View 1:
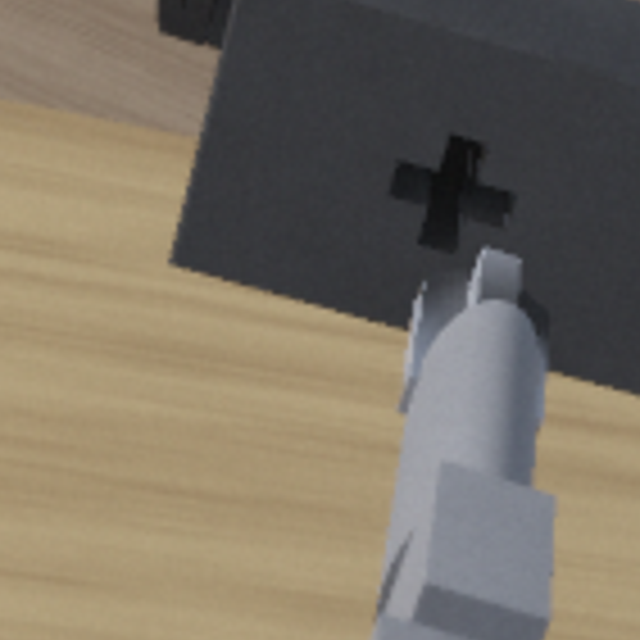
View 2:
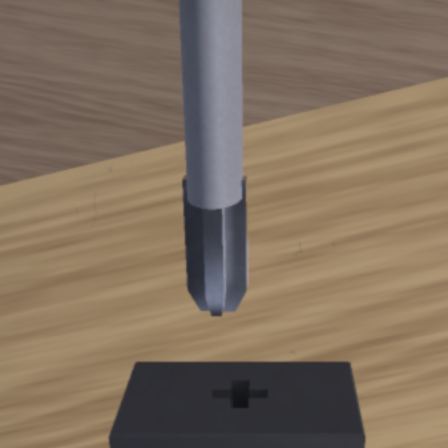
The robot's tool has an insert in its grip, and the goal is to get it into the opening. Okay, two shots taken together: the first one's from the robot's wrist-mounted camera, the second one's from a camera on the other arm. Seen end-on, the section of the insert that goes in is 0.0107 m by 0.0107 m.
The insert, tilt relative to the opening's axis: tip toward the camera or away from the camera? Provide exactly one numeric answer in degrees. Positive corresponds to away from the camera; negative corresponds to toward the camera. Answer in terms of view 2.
0
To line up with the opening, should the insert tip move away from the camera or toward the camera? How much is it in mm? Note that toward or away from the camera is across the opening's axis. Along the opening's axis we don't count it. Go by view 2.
0 mm
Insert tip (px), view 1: x=484, y=287
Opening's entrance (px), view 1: x=452, y=195
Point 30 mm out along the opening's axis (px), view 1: x=436, y=337
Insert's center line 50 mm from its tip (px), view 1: x=452, y=590
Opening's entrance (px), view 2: x=239, y=393
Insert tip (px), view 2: x=218, y=309
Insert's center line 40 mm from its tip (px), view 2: x=212, y=73
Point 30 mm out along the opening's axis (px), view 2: x=236, y=244
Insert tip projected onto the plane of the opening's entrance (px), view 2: x=221, y=393
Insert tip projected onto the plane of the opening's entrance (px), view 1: x=490, y=207
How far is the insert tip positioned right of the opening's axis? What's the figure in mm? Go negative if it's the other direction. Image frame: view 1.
3
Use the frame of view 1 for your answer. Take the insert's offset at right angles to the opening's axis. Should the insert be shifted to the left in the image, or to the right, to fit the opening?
It should be shifted to the left.
